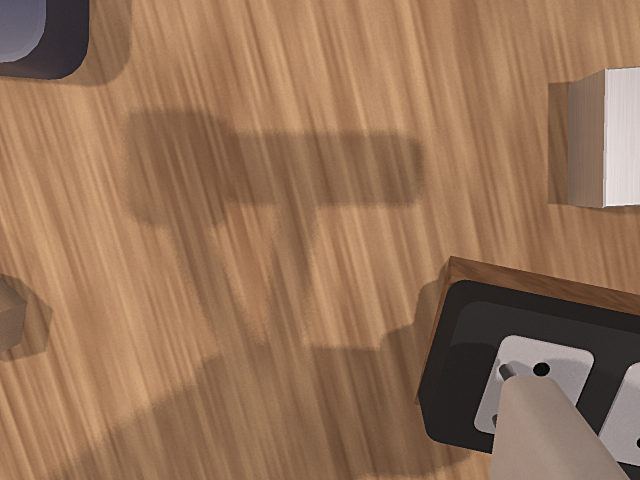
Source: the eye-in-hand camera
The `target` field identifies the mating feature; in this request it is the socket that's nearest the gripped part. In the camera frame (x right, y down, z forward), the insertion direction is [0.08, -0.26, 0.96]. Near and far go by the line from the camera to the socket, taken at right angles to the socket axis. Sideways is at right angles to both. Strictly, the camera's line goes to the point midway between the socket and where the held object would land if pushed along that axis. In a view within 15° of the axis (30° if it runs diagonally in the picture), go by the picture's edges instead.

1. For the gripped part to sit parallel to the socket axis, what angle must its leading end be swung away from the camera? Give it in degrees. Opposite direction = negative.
0
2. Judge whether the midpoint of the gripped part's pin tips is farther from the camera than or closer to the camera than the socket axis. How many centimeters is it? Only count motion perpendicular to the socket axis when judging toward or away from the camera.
closer, 0.86 cm
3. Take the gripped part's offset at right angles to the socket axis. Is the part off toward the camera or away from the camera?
toward the camera
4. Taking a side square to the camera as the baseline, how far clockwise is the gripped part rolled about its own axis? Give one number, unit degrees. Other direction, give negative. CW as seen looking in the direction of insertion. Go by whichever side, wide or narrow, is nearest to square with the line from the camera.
30
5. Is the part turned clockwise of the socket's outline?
No.
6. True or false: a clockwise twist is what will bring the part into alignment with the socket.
True
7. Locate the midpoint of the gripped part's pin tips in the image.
(501, 394)
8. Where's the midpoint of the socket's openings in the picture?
(532, 393)
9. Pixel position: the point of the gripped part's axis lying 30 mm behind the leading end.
(536, 461)
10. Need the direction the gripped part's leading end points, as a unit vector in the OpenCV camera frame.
[0.08, -0.26, 0.96]
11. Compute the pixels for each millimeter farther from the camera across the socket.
2.6
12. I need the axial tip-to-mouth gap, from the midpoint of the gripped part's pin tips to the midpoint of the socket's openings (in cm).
0.52 cm
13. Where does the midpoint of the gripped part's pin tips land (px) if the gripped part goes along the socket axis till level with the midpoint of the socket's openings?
(496, 385)
